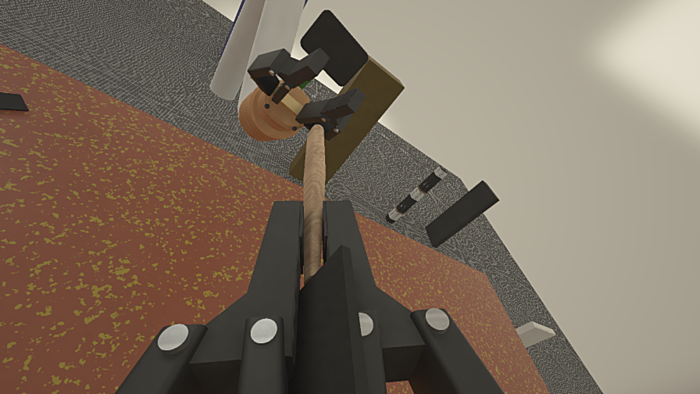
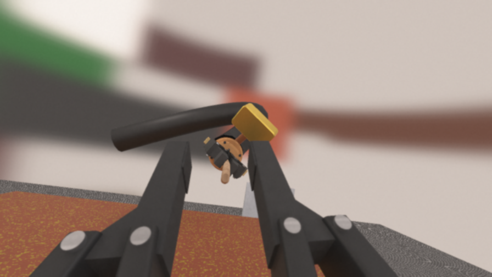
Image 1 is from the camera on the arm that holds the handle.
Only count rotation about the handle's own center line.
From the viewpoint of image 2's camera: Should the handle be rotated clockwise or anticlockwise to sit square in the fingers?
clockwise
